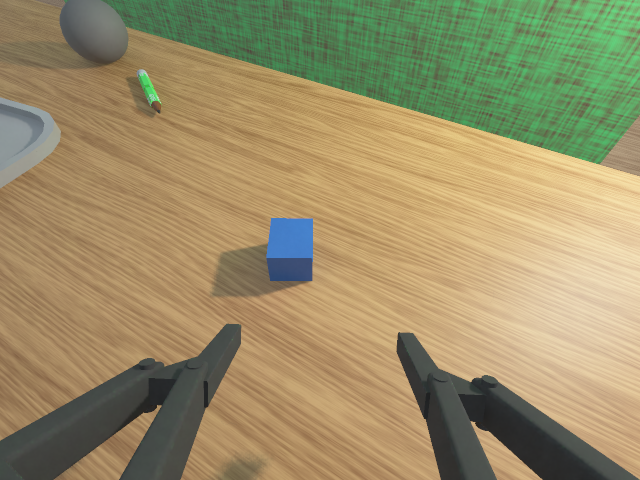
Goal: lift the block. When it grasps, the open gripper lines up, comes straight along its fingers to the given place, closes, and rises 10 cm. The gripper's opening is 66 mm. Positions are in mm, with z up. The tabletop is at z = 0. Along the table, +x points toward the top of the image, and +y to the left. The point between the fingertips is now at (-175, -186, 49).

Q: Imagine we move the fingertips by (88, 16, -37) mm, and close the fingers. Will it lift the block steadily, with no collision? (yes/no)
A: yes

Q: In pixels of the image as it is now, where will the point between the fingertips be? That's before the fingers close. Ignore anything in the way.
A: (294, 236)

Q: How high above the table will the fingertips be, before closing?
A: 12 mm

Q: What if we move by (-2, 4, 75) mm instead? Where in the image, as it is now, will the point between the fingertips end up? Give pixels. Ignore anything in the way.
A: (307, 220)

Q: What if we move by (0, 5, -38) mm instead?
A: (307, 368)

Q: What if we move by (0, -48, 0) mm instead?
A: (432, 339)

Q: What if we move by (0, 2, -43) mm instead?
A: (313, 372)

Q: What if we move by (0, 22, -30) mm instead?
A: (273, 363)
